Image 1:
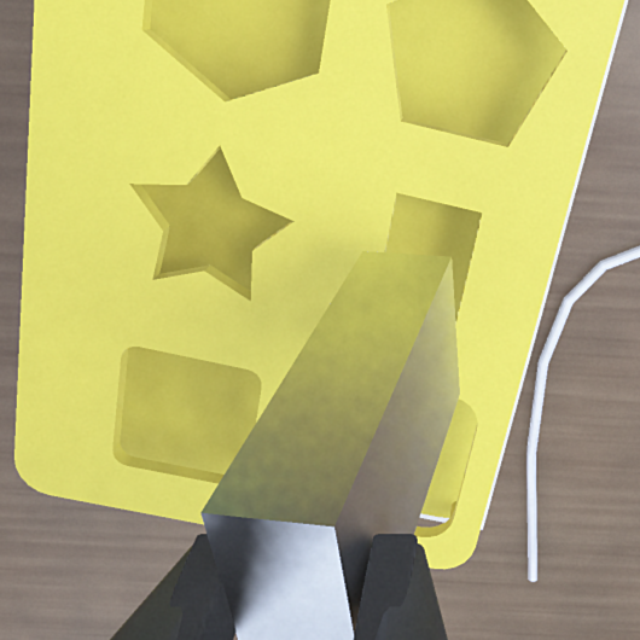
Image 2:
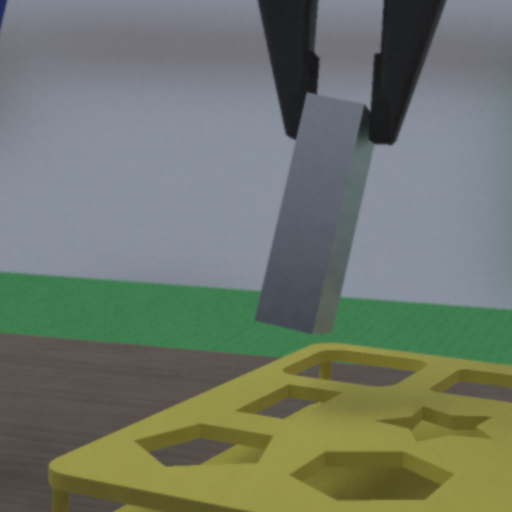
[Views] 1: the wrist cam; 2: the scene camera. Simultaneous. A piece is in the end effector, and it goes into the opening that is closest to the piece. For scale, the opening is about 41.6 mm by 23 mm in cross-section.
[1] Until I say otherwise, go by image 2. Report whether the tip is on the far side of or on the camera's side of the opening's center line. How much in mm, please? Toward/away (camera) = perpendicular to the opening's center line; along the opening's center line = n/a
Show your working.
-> Image 2: tip at (294, 327), opening at (290, 401)
Image 1: tip at (413, 325), opening at (423, 275)
Let g be the gap along the axis, d the offset away from image 2's camera, and s the offset to the right in image 2
s ≈ 1.1 mm
In image 2 it looks 26.4 mm out along the axis: 0.96 g + 0.27 d = 26.4
In image 1 it looks 12.3 mm out along the axis: 0.34 g + 0.82 d + 0.46 s = 12.3
Solving: g = 26.6 mm, d = 3.4 mm
Answer: Far side, 3.4 mm
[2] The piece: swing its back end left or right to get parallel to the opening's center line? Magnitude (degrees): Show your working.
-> Tip at (294, 327)
50 mm back along its center line: (325, 192)
If it were straight, that would be at (297, 190)
The difference has a component of 28.0 px right
At about 2.76 px/mm, that's 28.0 / 2.76 = 10.1 mm
Its back end leans asin(10.1 / 50) = 12° that way, so its tip points left
Answer: Left, 12°
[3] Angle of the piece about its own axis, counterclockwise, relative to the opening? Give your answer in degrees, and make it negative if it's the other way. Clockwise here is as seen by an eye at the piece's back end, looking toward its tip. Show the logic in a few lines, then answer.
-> Across its tip, its midline runs from (267, 320) to (322, 333)
Matched to the opening, that would run from (269, 320) to (320, 333)
So it's rolled about 14° counterclockwise
Answer: +14
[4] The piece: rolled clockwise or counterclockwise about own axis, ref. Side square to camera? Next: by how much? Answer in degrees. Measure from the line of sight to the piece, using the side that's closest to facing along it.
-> Clockwise, 11°
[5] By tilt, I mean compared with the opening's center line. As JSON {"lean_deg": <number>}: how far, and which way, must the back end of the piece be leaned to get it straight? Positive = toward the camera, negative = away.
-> {"lean_deg": 9}
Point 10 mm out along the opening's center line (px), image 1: (420, 288)
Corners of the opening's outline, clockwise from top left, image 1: (396, 192), (482, 212), (449, 353), (367, 335)
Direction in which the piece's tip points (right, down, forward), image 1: [0.15, -0.53, 0.83]
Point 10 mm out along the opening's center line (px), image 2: (290, 374)
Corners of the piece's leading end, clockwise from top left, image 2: (254, 320), (279, 320), (332, 333), (312, 334)
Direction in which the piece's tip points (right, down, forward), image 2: [-0.22, 0.97, -0.09]
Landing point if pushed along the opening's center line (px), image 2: (293, 398)
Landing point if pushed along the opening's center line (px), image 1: (423, 288)
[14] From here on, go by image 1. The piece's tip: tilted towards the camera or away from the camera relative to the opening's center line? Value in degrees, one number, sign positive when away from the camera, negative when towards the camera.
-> -14
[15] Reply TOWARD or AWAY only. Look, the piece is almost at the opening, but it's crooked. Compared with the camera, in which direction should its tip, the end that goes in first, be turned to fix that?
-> AWAY
